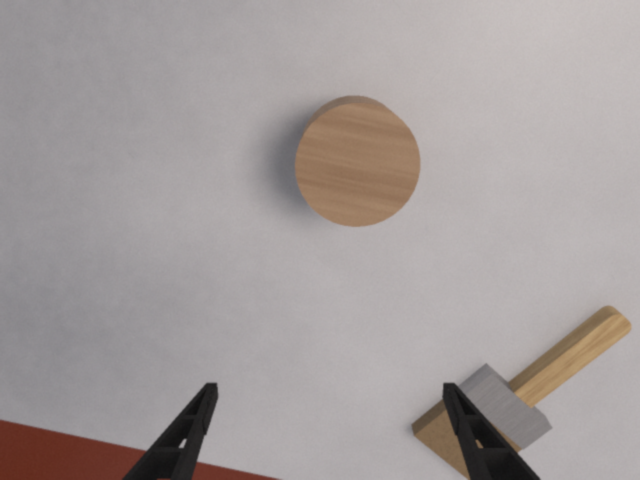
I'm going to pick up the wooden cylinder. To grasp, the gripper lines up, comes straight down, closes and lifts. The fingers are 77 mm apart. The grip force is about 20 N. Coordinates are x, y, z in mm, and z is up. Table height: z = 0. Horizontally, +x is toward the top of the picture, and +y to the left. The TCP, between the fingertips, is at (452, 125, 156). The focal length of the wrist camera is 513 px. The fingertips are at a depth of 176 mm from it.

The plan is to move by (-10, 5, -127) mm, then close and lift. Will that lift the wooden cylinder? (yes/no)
no
